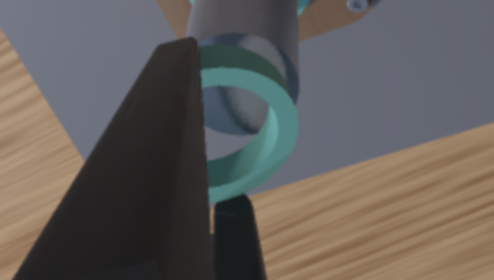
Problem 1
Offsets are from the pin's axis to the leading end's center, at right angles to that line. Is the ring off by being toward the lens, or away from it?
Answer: Away from the lens, 2.3 mm.

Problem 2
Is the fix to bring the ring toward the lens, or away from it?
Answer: Toward the lens, 2.3 mm.

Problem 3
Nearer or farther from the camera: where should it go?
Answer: nearer

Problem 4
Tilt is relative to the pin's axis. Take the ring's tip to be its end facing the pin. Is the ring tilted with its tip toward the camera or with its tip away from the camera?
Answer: It's tilted 3° with its tip toward the camera.

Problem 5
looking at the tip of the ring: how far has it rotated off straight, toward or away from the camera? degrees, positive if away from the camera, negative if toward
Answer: -3°

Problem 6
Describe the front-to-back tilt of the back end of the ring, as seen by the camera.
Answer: Leaning away from the camera

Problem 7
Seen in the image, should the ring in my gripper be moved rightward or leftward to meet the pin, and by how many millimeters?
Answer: Rightward, 5.2 mm

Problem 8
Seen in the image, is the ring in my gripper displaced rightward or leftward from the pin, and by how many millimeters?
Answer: Leftward, 5.2 mm

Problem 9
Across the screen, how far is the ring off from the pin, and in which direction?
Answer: 5.2 mm to the left

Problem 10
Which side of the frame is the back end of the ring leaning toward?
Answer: Right

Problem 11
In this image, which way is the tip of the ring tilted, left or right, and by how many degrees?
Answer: Left, 15 degrees
